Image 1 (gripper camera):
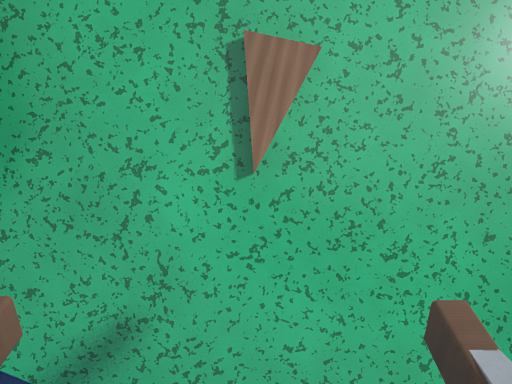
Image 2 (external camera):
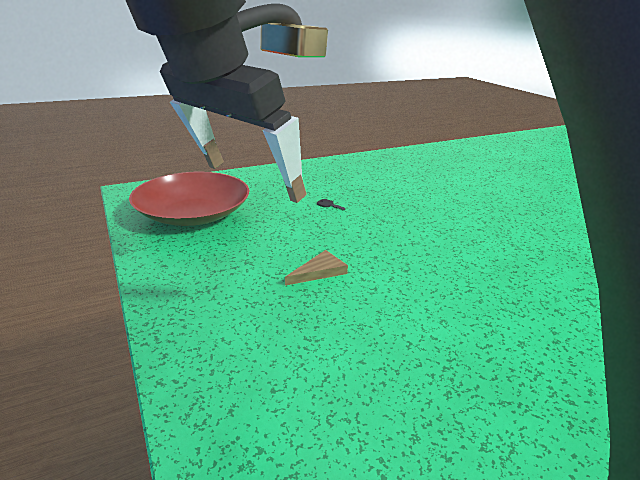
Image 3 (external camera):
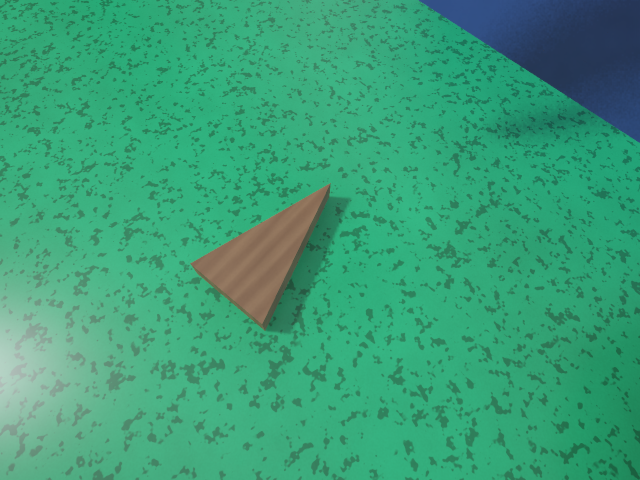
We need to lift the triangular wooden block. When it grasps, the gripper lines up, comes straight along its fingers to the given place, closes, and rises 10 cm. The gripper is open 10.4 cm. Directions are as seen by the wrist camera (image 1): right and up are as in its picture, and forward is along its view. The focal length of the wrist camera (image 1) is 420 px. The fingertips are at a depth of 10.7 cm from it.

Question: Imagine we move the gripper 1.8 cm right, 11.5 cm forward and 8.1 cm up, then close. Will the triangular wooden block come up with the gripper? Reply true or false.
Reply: false

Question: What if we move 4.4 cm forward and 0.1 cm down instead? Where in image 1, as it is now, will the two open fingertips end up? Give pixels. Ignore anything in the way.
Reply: [88, 283] and [376, 286]

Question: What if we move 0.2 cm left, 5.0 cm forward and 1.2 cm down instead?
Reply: [89, 310] and [368, 313]

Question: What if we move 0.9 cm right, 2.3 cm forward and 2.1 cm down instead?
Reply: [90, 362] and [425, 366]

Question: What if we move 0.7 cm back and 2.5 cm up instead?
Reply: [3, 220] and [438, 223]

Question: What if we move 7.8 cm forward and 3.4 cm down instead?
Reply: [118, 340] and [354, 342]

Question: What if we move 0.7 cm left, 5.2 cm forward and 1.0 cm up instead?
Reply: [78, 249] and [352, 251]

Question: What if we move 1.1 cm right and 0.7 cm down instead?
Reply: [61, 342] and [469, 346]
